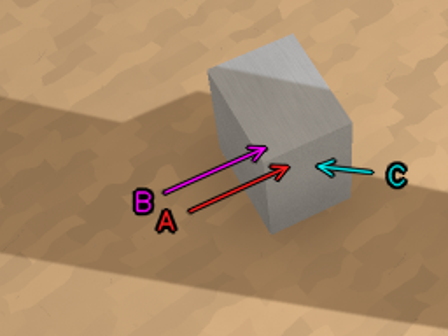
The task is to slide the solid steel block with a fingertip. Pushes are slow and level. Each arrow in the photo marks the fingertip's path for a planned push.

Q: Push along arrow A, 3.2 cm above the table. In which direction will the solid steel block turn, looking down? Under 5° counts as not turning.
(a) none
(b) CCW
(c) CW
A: b
